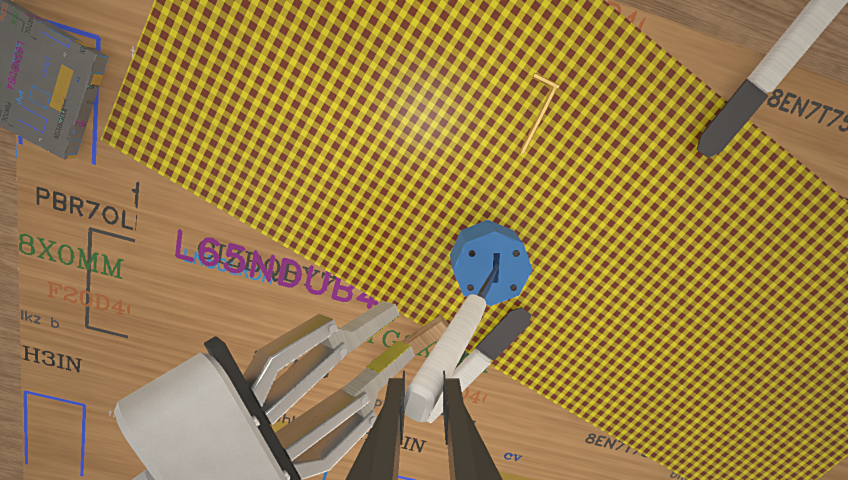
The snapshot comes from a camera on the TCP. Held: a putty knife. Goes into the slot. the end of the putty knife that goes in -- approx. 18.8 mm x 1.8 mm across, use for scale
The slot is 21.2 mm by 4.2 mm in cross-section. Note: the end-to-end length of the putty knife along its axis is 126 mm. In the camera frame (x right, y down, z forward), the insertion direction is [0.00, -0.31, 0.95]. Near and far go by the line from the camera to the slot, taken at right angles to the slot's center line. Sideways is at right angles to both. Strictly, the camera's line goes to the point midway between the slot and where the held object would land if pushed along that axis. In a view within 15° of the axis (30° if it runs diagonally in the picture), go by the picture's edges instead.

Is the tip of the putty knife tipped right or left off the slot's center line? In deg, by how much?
Right, 21 degrees

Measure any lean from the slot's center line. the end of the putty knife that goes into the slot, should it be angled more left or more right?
left

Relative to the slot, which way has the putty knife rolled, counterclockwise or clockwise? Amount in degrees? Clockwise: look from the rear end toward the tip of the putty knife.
Clockwise, 15 degrees

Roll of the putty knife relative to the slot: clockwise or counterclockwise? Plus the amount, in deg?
Clockwise, 15 degrees

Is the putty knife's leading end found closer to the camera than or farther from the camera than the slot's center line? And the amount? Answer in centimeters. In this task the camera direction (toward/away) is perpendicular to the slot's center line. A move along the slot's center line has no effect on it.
Closer, 0.22 cm

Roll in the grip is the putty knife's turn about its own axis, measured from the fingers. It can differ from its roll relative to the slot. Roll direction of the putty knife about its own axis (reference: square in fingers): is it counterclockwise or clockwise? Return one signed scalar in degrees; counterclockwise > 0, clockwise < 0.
-15

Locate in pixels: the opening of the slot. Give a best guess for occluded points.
(495, 268)

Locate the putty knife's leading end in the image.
(495, 272)

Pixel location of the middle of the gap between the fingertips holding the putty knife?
(423, 387)

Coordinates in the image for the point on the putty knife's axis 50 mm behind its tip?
(474, 308)

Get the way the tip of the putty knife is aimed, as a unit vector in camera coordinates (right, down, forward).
[0.38, -0.30, 0.87]

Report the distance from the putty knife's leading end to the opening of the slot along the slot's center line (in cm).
1.06 cm

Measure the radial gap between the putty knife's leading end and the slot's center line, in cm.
0.26 cm
